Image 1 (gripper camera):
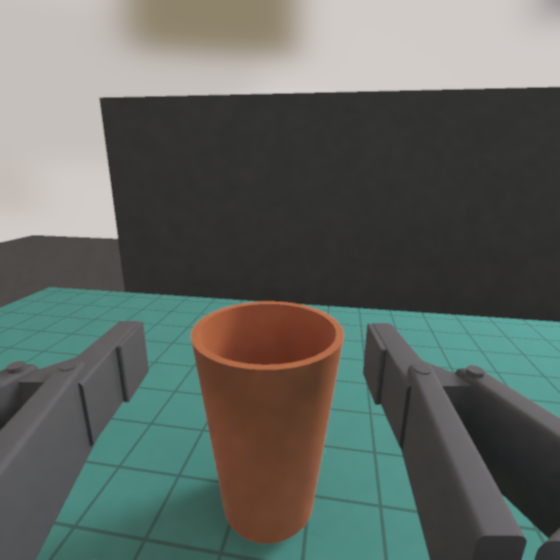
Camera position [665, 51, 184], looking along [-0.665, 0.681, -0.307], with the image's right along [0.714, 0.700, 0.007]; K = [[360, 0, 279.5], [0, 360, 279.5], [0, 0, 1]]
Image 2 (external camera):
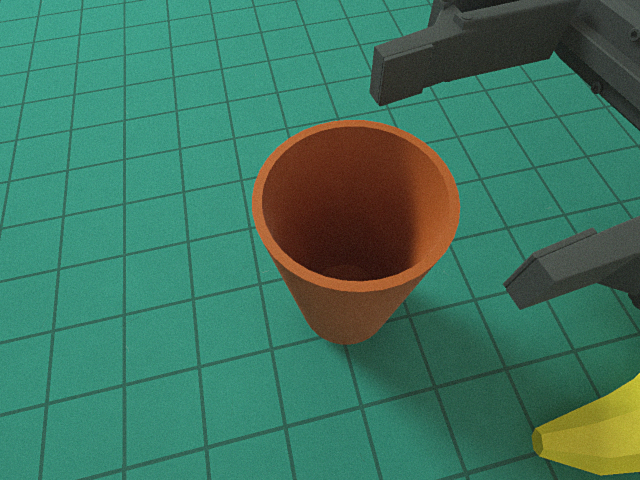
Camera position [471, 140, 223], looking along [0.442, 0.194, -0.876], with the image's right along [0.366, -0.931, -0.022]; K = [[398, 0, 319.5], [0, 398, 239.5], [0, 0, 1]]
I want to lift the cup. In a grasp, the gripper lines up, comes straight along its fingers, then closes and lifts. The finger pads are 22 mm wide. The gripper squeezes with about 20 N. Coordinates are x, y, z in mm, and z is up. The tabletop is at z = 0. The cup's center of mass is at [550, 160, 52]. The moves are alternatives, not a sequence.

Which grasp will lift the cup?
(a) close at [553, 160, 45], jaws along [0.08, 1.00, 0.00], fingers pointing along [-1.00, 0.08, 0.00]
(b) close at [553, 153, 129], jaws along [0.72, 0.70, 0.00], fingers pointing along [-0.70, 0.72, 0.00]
(a)

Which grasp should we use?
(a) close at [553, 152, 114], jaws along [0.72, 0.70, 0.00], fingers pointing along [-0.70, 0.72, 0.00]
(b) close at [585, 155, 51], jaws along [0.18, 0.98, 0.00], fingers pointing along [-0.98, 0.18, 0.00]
(a)

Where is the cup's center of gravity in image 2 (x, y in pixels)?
[348, 263]

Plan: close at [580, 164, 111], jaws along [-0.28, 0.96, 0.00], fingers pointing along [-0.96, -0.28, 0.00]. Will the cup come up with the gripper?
No.

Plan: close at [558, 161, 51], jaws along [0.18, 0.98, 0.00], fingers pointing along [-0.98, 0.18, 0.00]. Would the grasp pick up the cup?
Yes.

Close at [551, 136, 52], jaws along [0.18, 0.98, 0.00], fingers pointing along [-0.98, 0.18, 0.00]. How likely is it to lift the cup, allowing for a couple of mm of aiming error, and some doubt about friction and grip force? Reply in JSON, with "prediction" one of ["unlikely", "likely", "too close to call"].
{"prediction": "unlikely"}
